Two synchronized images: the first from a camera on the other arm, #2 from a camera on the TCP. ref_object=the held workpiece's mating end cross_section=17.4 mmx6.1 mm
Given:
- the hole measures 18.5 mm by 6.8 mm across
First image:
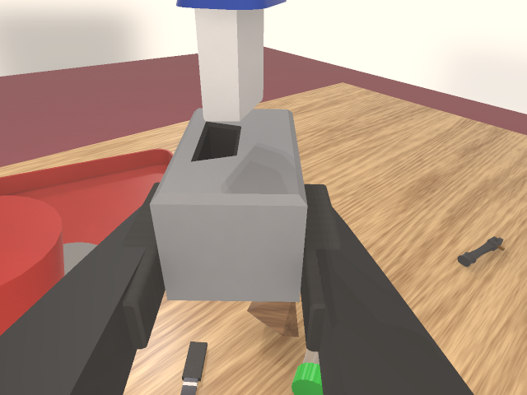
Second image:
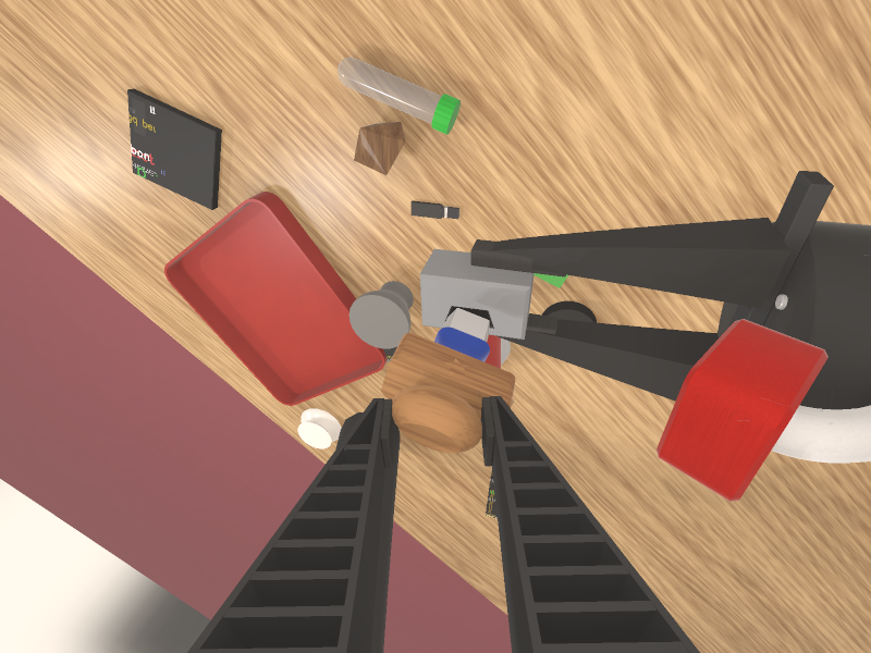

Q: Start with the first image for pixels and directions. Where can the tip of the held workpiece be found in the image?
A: (237, 108)

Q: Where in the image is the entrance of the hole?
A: (219, 139)

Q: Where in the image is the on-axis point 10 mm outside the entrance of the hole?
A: (216, 92)

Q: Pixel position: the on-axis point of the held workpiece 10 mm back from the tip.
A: (236, 54)

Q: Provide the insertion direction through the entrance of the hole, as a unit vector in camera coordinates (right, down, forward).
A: [-0.01, 0.84, 0.54]

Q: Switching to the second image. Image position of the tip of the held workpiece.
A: (470, 319)

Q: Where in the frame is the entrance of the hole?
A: (469, 316)

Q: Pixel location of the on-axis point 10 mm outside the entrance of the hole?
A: (464, 331)

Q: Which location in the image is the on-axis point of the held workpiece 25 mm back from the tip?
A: (456, 360)

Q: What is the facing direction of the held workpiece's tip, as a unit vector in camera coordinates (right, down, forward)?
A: [0.26, -0.58, 0.77]

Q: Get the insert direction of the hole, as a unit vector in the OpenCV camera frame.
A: [0.26, -0.58, 0.77]

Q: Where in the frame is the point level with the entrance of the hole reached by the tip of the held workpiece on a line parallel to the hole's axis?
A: (474, 308)

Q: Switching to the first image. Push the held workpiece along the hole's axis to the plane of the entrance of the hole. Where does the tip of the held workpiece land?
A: (238, 143)

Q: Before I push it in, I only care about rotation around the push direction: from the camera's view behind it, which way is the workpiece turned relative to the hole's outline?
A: Clockwise

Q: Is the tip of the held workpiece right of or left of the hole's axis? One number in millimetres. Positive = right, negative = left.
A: 4.0

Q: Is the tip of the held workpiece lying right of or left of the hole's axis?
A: right

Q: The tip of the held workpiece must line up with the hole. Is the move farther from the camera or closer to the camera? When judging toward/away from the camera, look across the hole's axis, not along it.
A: farther

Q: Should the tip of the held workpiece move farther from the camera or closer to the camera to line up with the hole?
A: farther

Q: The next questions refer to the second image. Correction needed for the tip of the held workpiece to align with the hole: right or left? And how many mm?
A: 0.9 mm left

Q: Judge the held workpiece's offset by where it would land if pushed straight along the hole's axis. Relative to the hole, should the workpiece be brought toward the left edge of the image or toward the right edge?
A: It should be brought toward the left edge.
